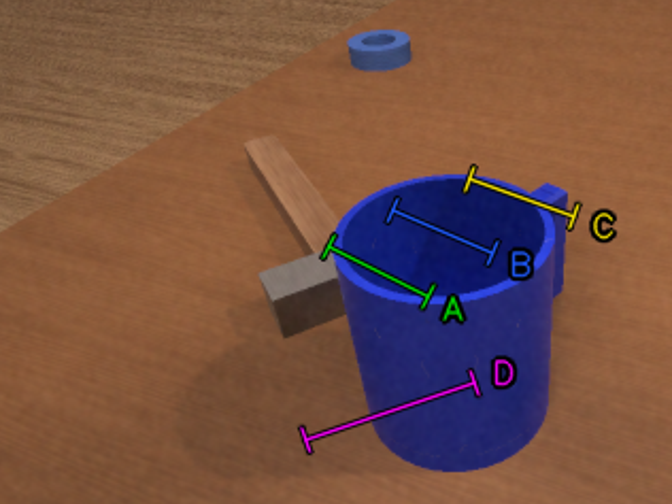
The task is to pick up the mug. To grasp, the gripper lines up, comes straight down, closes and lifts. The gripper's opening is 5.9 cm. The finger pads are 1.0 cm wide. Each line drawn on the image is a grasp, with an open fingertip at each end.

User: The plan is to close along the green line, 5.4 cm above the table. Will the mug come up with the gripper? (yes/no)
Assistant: yes
